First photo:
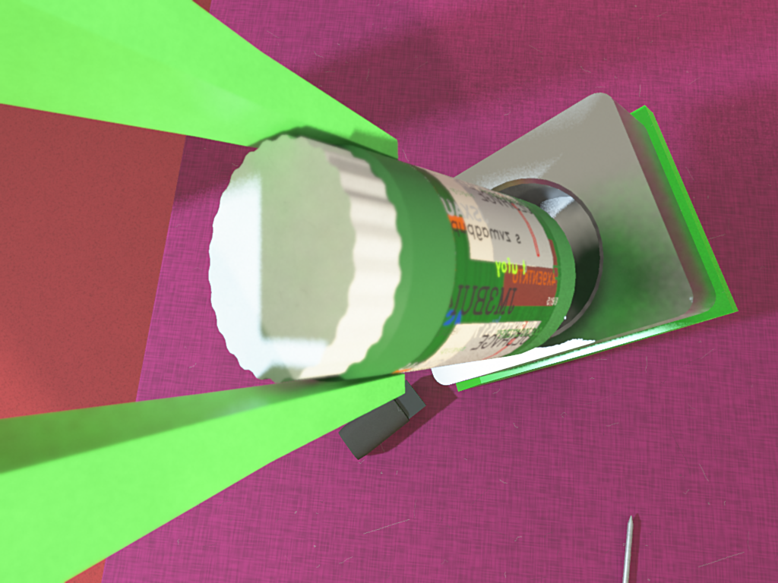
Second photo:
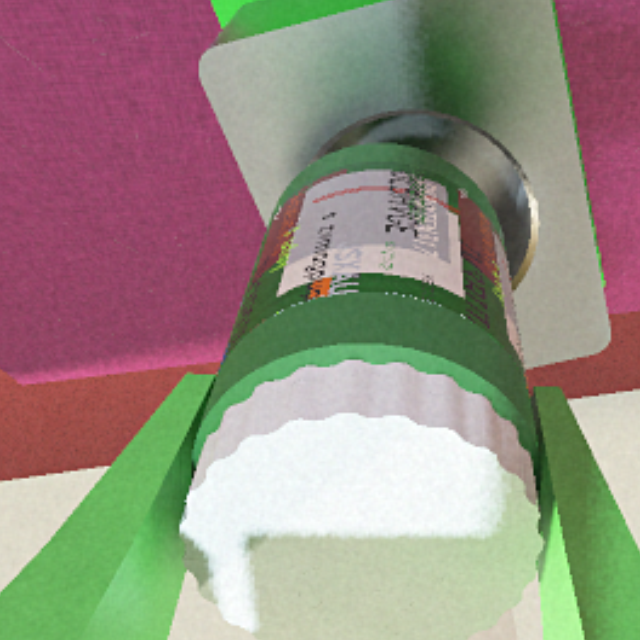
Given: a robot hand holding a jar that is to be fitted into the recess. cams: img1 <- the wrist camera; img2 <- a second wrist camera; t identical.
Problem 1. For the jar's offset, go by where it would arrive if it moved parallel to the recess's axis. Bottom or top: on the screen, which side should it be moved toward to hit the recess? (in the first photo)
top
